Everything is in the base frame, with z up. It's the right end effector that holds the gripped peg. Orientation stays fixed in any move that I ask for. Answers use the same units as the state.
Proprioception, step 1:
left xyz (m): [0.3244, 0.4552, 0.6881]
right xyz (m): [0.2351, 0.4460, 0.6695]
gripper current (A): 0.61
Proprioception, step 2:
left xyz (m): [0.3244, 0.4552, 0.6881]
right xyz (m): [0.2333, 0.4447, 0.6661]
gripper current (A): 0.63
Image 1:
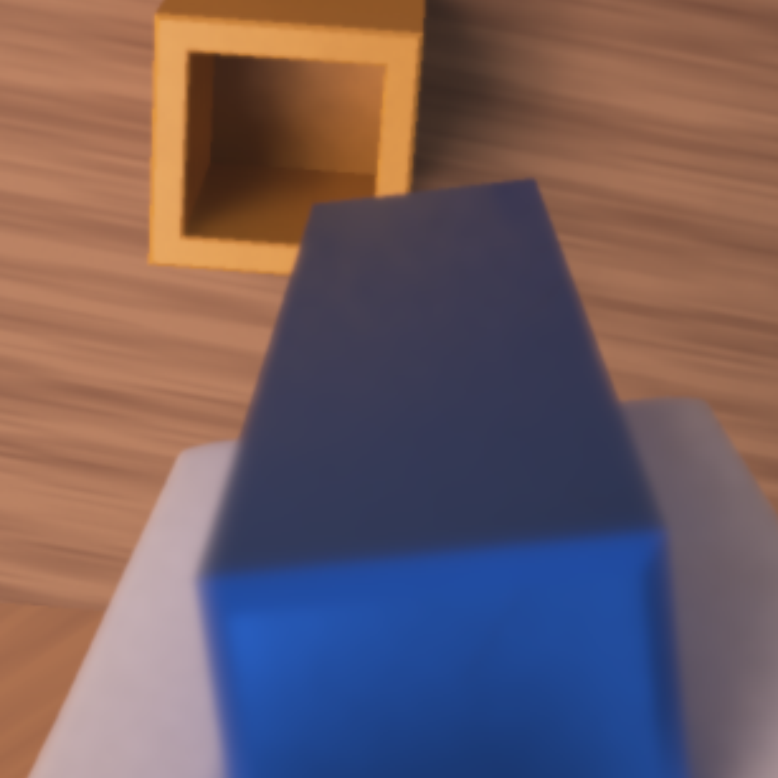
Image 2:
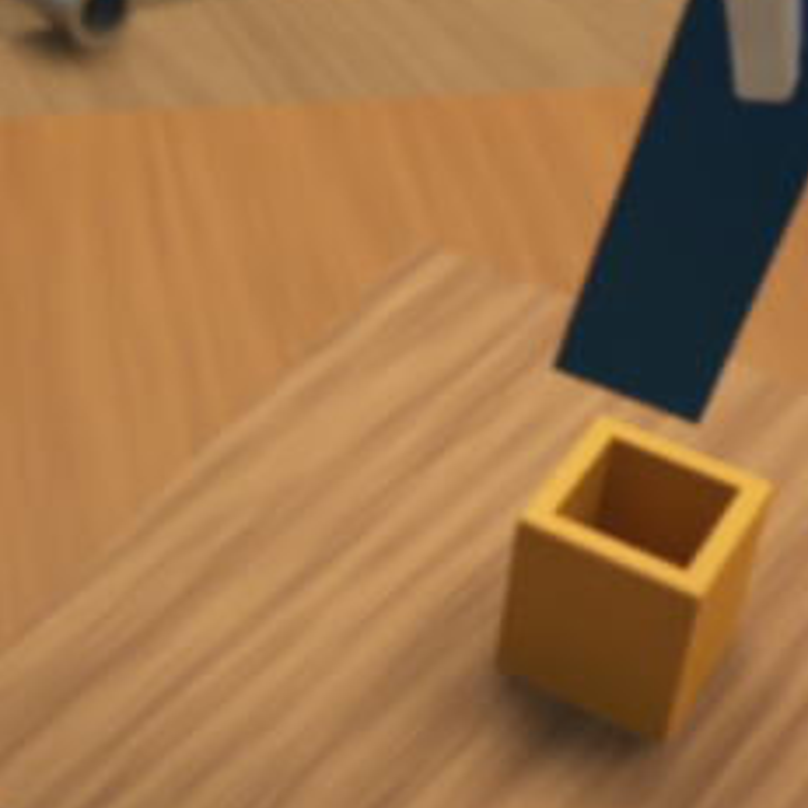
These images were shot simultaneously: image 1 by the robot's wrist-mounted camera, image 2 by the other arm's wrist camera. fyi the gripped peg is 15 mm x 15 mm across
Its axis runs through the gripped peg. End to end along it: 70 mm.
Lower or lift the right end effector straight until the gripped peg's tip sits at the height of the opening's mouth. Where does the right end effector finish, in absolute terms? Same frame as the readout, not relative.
[0.2333, 0.4447, 0.6373]
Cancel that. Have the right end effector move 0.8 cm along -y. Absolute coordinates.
[0.2333, 0.4367, 0.6661]
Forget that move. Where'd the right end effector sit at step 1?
[0.2351, 0.4460, 0.6695]
